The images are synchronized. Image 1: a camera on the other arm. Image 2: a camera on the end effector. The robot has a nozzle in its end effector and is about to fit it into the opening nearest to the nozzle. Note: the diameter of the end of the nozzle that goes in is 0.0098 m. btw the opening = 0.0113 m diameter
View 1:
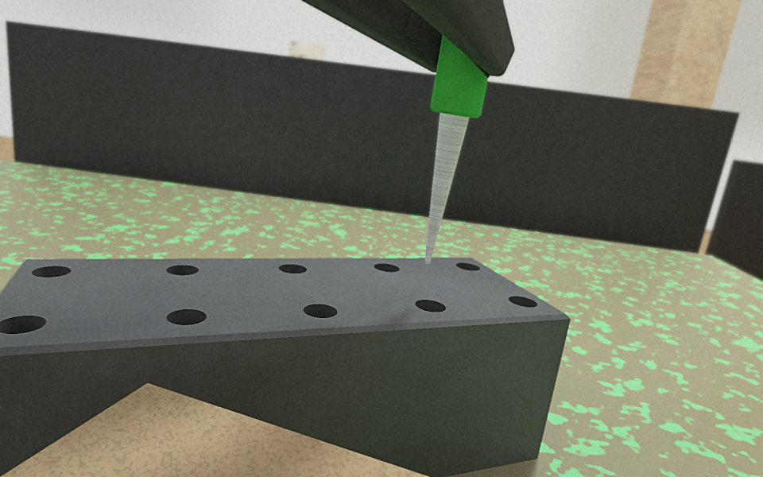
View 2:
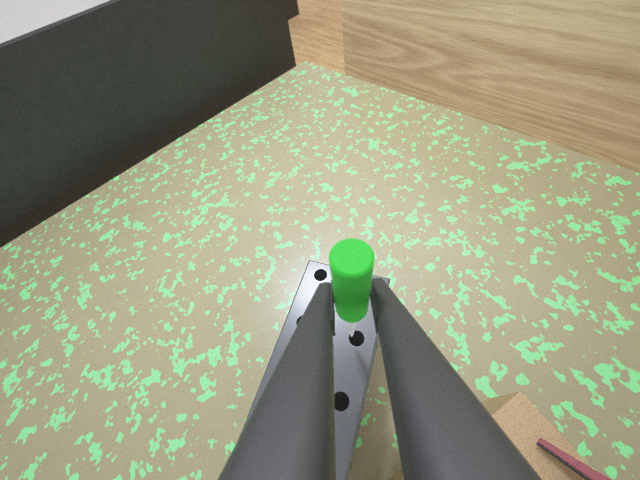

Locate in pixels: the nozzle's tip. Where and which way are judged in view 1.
(427, 263)

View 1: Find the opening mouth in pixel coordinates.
(430, 305)

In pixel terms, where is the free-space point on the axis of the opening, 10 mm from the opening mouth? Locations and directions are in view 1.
(434, 280)

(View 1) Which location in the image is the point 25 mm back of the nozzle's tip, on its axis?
(439, 195)

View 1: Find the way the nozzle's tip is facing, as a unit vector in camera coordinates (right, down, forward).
[-0.15, 0.95, 0.28]

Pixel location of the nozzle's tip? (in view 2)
(351, 335)

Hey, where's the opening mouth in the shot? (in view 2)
(356, 338)

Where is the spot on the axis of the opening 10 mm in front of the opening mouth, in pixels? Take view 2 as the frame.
(356, 334)

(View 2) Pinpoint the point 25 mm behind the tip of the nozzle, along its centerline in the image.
(351, 323)

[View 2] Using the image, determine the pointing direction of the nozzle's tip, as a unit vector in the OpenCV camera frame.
[0.09, 0.56, 0.83]

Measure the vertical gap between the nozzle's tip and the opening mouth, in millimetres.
15.6

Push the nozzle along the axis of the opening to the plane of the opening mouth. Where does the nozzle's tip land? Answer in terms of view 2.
(352, 341)

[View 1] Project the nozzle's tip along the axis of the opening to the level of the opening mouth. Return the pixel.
(421, 303)

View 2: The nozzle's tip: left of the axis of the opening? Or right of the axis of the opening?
Left

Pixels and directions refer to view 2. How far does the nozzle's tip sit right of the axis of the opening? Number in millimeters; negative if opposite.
-3.1

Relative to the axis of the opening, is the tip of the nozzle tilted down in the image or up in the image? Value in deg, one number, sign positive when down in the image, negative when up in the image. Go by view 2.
0.1

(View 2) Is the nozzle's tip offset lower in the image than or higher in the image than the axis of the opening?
Lower

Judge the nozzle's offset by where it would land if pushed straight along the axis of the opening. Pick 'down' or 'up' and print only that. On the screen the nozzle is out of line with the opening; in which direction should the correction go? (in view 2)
up

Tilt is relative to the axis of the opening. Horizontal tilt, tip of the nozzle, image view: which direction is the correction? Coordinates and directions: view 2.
Right

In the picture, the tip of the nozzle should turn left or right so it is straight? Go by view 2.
right
